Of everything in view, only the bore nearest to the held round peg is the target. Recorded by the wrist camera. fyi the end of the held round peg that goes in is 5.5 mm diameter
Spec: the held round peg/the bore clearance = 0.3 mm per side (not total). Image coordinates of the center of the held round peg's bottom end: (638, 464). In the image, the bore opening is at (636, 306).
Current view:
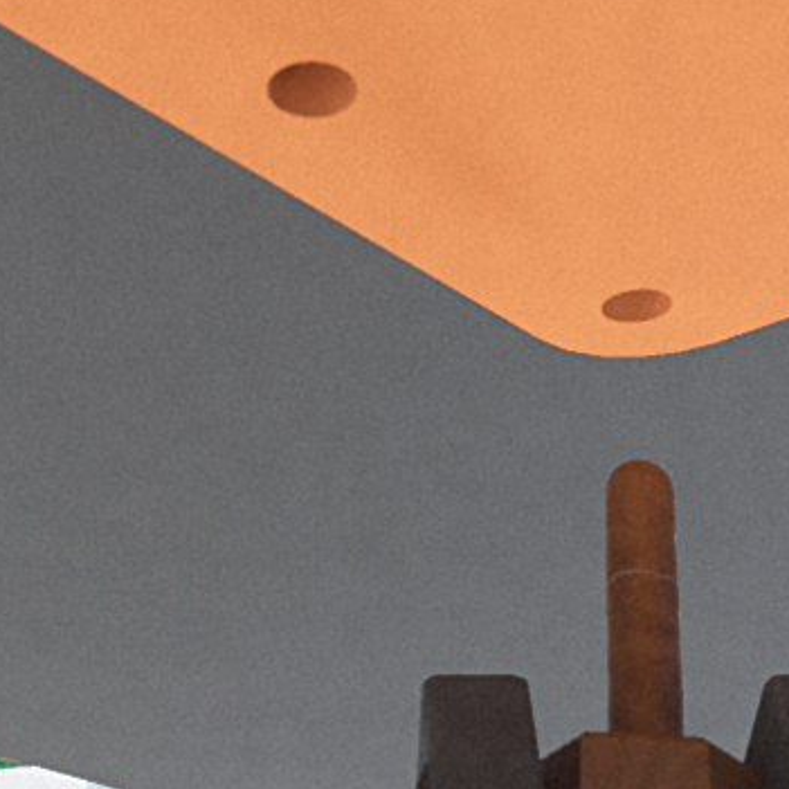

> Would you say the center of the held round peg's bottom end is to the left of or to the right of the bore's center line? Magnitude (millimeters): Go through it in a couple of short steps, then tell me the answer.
Tip at (638, 464), bore at (636, 306)
Gap along the axis ≈ 13.5 mm
Pushed straight in, it lands at (620, 321)
Its miss has a component of 18.0 px to the left
Scale that way ≈ 11.6 px/mm
Offset = 18.0 / 11.6 = 1.6 mm
Answer: 1.6 mm left

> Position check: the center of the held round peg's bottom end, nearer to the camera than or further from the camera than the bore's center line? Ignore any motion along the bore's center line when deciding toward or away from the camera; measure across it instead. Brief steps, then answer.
Tip at (638, 464), bore at (636, 306)
Gap along the axis ≈ 13.5 mm
Pushed straight in, it lands at (620, 321)
Its miss has a component of 13.2 px further from the camera
Scale that way ≈ 5.27 px/mm
Offset = 13.2 / 5.27 = 2.5 mm
Answer: further

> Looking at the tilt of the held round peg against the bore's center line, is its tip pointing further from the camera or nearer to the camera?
further

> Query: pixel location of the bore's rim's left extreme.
(601, 310)

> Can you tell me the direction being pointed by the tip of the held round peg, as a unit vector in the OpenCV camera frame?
[0.12, -0.78, 0.61]

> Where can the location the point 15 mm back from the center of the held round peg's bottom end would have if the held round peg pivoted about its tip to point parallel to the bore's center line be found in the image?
(662, 645)
